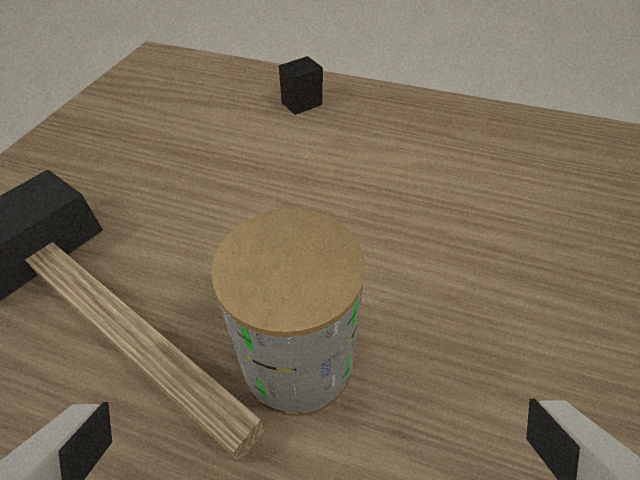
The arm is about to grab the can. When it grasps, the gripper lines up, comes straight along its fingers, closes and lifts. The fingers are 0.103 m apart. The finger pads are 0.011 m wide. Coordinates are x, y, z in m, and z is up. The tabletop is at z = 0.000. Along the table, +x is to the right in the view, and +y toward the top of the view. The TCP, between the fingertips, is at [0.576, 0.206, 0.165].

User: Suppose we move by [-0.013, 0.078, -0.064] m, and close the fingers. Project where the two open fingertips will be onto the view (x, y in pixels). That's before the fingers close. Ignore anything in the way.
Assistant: [185, 295] and [399, 293]

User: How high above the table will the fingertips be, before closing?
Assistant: 0.101 m

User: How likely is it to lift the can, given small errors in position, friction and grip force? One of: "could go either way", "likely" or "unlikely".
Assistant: likely
